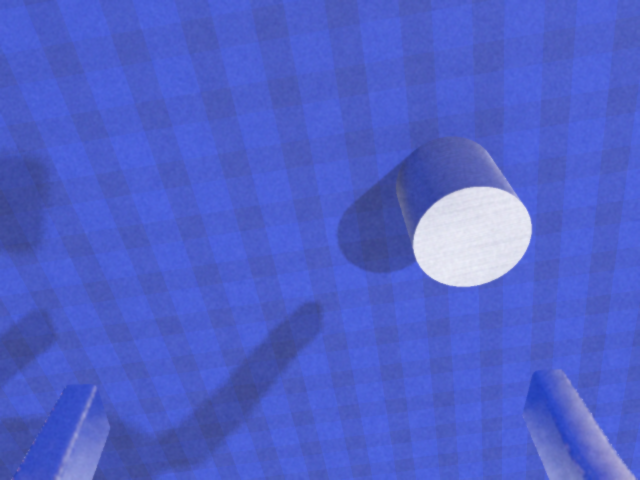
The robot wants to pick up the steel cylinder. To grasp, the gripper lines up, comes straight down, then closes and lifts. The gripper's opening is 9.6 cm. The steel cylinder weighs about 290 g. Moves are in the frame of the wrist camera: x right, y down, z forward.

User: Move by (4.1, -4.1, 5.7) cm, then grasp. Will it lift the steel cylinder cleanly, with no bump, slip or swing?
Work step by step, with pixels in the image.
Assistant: Open fingertips: (296, 229) and (589, 221)
Their height above the table: 2.3 cm
Way in: clear.
The fingers overlap it by 1.5 cm from their tips.
Width at the pads: 3.4 cm
Once gripped, the pads press on it head-on.
Weight: about 290 g
Center of mass: (457, 208), 0.4 cm horizontally from the middle of where it's gripped
The pads can hold that.
Answer: Yes

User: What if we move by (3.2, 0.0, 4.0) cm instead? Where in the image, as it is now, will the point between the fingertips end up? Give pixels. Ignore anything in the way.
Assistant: (424, 363)

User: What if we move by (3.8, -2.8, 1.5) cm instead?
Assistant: (469, 274)
